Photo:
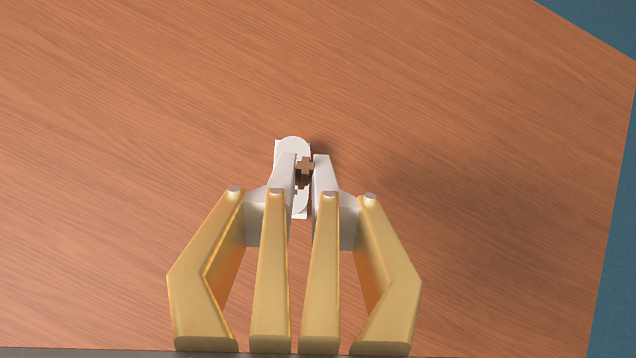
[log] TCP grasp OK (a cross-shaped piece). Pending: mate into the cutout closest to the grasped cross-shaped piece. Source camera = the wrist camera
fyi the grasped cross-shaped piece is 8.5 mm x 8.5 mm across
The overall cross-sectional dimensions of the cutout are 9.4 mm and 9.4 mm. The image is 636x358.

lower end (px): (300, 182)
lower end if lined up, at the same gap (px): (297, 181)
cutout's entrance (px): (292, 191)
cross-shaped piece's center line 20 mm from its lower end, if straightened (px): (304, 176)
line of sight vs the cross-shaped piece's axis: 11 degrees

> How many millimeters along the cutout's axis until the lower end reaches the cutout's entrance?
Hard to tell from nearly end-on: roughly 25 to 47 mm. A side view would settle it.
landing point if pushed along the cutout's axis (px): (295, 192)

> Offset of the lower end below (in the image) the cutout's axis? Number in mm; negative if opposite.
0.7

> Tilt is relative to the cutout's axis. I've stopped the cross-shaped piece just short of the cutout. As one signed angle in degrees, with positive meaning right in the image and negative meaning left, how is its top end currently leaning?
-3°

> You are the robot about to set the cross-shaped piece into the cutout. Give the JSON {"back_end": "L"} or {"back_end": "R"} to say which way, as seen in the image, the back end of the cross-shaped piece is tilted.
{"back_end": "L"}
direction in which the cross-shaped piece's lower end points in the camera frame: [-0.11, 0.21, 0.97]

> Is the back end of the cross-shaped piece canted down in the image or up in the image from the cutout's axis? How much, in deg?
1 degree up
